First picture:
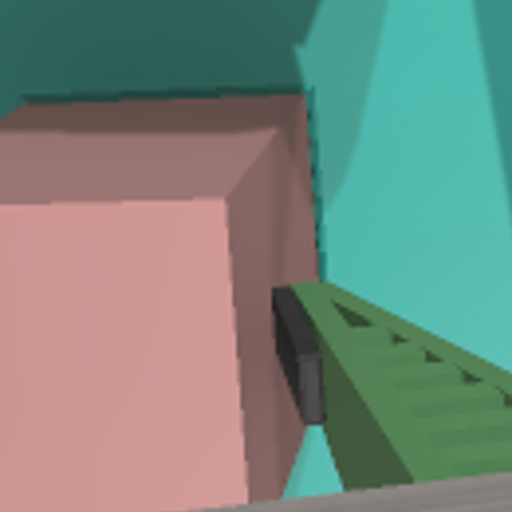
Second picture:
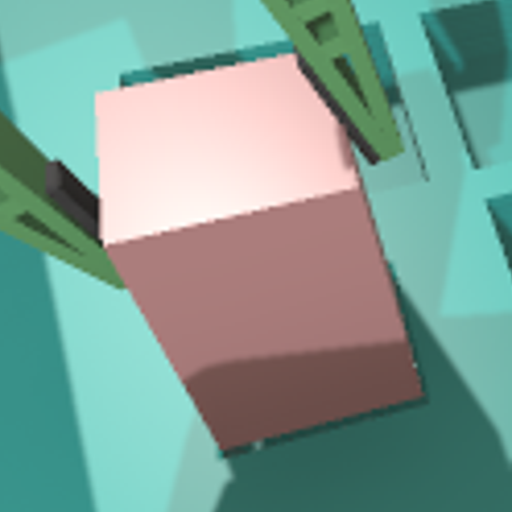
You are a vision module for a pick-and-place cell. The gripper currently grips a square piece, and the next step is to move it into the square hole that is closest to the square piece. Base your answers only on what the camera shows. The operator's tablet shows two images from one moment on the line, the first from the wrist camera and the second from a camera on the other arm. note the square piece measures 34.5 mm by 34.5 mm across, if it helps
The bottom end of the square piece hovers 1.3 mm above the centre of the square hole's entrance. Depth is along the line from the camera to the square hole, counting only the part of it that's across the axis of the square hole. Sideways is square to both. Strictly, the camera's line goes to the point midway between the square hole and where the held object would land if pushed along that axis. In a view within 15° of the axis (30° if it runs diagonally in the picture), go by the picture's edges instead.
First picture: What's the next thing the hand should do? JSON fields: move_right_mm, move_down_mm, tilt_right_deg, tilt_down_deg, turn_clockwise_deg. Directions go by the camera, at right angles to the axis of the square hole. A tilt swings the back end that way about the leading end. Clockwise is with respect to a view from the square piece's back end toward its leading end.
{"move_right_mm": 0.0, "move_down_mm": 0.0, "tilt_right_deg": 0, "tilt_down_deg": 0, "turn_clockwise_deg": 0}

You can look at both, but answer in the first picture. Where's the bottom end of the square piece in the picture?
x=172, y=241

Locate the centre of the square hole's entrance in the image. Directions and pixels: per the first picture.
x=175, y=238

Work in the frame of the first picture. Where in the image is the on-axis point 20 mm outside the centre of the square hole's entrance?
x=133, y=289

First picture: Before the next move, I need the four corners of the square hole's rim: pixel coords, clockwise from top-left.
x=24, y=102, x=307, y=90, x=327, y=376, x=49, y=378

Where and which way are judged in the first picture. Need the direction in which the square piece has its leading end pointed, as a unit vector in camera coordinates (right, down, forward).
[0.17, -0.11, 0.98]

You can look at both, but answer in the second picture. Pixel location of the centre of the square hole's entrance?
x=311, y=354

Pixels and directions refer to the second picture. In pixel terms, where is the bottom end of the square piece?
x=309, y=349

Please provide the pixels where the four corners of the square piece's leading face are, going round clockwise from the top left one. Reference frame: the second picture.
x=202, y=306, x=387, y=261, x=423, y=396, x=220, y=450

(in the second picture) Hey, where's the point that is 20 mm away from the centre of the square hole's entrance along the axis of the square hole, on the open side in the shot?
x=280, y=277

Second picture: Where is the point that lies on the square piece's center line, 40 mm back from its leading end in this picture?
x=239, y=180

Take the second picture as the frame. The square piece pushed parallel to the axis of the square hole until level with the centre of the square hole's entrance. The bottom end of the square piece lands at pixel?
x=311, y=354

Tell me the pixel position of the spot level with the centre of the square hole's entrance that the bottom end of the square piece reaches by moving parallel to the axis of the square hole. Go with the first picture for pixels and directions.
x=175, y=238
